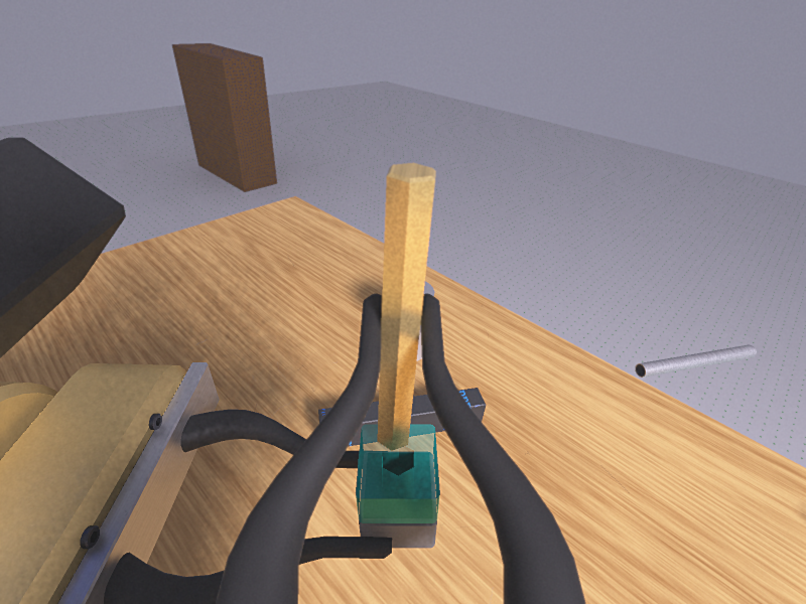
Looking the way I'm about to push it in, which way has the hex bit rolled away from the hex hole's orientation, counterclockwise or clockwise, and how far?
Clockwise, 5°.
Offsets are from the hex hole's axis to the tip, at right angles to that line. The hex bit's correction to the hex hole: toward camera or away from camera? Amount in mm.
Toward camera, 1.8 mm.
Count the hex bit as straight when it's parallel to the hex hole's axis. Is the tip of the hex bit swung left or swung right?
It's swung left.
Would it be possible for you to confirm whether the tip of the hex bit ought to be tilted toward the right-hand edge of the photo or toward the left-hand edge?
It ought to be tilted toward the right-hand edge.
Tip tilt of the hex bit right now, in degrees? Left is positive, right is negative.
+3°
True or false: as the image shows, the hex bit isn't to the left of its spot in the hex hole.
False
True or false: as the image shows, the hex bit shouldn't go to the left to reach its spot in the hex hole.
True
